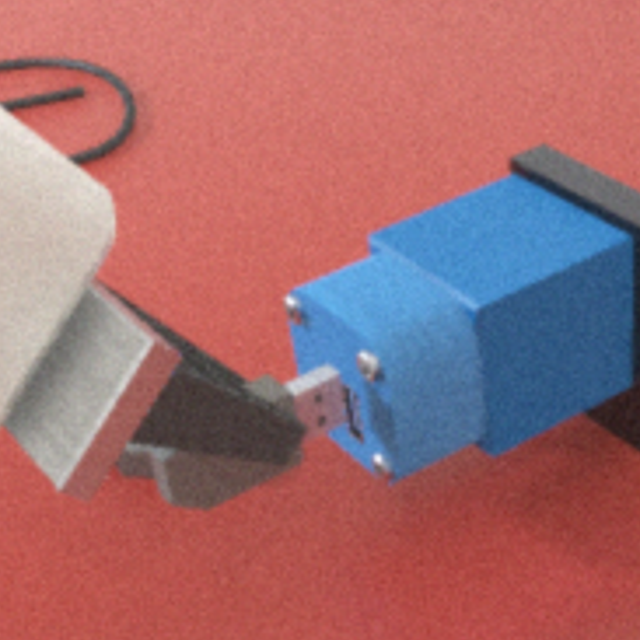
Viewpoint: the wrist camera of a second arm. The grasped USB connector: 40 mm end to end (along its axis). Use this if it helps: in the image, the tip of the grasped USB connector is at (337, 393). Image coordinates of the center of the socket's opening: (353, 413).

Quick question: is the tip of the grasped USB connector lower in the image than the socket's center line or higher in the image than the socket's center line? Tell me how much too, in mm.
5.0 mm higher

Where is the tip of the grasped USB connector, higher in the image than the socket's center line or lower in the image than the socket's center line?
higher

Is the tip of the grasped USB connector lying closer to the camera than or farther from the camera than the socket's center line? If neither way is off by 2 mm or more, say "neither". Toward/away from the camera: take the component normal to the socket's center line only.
closer

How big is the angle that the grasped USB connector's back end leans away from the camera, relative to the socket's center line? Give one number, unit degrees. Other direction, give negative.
-3

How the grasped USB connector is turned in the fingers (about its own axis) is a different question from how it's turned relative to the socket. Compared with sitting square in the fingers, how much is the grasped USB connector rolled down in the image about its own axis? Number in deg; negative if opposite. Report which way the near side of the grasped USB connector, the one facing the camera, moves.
0

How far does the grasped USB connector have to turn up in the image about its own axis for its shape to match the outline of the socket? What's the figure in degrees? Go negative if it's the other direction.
0

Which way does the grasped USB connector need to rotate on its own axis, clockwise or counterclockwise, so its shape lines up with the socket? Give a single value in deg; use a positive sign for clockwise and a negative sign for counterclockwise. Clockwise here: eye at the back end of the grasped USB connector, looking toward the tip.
0
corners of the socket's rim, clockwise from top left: (342, 383), (355, 394), (363, 443), (350, 432)
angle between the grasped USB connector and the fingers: 48°
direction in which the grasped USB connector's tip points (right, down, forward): [0.78, -0.44, 0.45]
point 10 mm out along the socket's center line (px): (311, 433)
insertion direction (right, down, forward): [0.80, -0.43, 0.41]
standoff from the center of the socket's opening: 4.7 mm
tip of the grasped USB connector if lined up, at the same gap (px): (333, 423)
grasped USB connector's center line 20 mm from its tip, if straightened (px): (249, 434)
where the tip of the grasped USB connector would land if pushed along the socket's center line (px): (357, 384)
